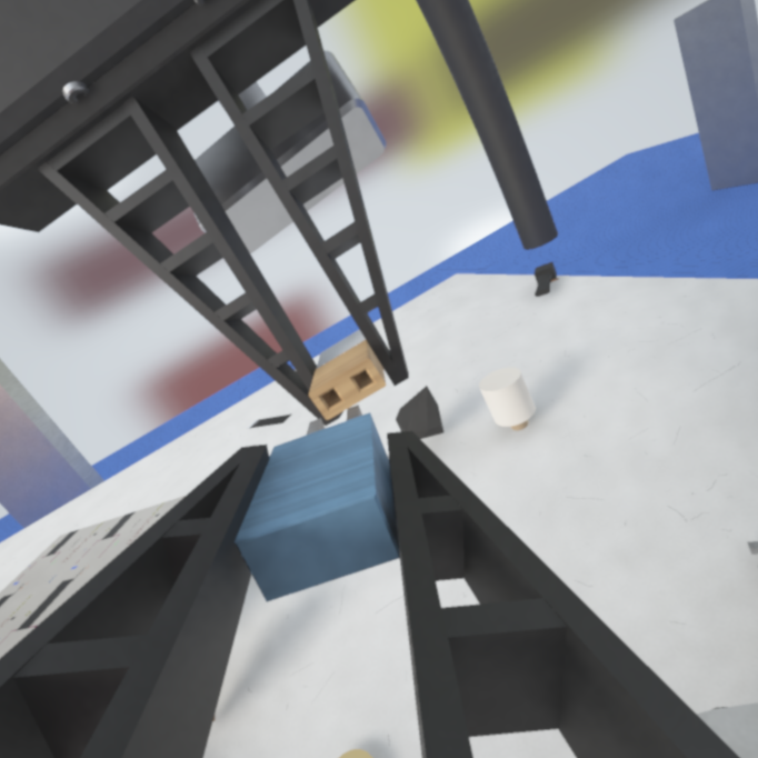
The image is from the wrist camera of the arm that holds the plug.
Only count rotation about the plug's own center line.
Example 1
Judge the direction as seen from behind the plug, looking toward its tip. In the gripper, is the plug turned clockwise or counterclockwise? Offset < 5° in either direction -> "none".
Counterclockwise

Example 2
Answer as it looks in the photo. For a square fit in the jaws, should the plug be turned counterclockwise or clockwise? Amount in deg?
Clockwise, 15°

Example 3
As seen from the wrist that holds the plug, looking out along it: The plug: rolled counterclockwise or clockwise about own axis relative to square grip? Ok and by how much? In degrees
Counterclockwise, 15°
